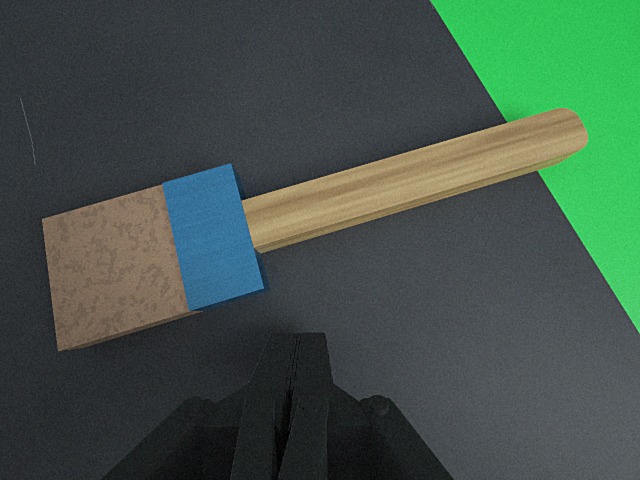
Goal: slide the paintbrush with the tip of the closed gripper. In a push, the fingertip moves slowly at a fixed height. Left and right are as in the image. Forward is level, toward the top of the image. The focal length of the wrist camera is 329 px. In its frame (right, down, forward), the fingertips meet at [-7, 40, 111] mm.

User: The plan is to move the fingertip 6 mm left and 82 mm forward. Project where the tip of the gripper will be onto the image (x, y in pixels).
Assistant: [287, 136]

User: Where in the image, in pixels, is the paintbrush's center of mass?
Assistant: [268, 222]

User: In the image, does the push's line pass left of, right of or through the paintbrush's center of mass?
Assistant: Right of it

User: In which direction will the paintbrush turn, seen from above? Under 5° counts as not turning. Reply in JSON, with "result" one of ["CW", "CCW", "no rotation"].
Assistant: {"result": "CCW"}

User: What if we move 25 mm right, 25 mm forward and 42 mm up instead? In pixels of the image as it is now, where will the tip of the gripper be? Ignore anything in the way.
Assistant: [394, 266]
